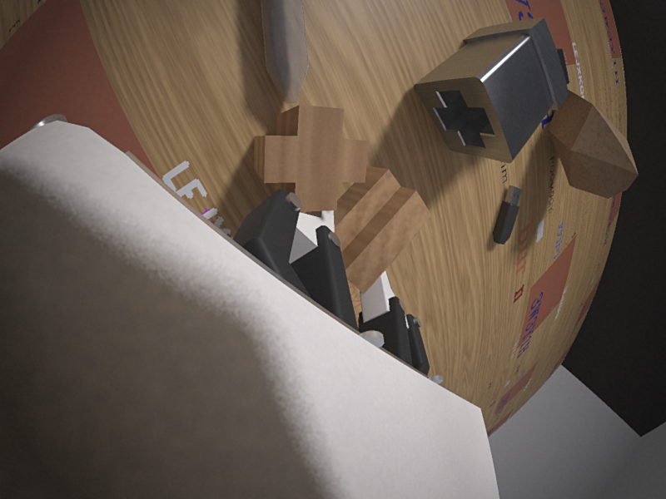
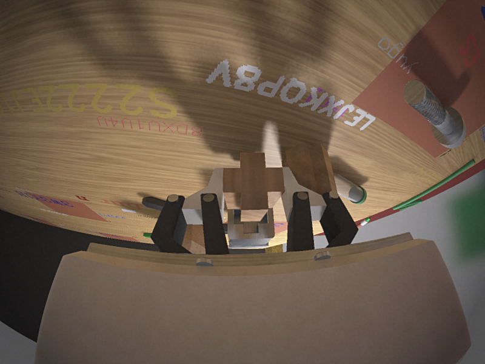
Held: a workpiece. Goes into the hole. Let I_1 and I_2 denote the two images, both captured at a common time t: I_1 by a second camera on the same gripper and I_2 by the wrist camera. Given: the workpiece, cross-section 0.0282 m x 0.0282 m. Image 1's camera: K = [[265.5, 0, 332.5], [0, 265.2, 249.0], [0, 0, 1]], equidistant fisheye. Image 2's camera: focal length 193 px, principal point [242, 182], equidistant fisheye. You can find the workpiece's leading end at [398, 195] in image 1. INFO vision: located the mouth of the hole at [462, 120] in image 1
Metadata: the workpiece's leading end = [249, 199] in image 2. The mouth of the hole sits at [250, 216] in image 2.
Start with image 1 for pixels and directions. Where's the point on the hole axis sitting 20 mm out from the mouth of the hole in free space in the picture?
[434, 148]
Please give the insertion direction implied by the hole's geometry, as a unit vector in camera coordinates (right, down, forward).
[0.70, -0.71, -0.04]
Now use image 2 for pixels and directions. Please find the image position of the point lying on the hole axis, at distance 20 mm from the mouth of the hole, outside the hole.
[252, 209]
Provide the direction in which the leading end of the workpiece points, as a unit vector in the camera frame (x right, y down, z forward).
[-0.02, 0.34, 0.94]
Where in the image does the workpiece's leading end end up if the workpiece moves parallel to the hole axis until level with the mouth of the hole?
[247, 216]
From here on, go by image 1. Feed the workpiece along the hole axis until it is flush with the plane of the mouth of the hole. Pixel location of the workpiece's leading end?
[465, 126]
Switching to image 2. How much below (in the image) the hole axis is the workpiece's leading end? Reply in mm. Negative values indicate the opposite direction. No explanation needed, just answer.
0
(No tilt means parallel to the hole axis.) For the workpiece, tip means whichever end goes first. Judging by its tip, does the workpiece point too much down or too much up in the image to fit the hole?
up
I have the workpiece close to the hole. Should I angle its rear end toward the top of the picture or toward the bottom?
Top
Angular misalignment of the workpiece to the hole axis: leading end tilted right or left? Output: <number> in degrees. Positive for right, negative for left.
0
